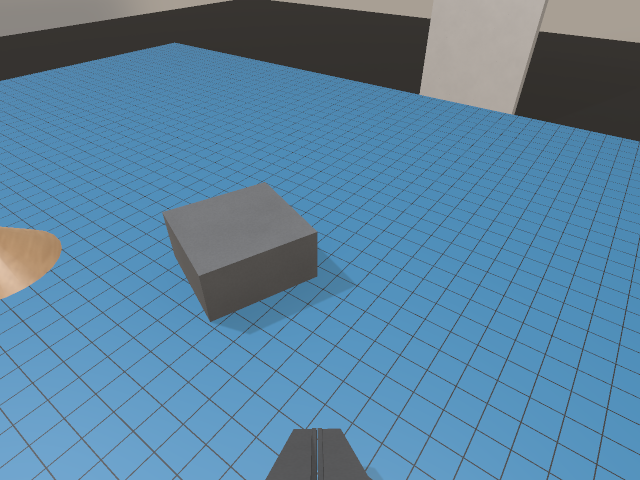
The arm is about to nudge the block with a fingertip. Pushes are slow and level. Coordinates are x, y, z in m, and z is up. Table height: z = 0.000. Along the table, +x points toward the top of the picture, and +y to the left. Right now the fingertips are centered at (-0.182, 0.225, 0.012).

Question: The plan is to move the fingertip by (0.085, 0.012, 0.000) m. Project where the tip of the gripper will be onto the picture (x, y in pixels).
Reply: (292, 253)

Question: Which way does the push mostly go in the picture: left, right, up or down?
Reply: up

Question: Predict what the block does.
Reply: It slides, and turns counterclockwise by about 15° (seen from above).
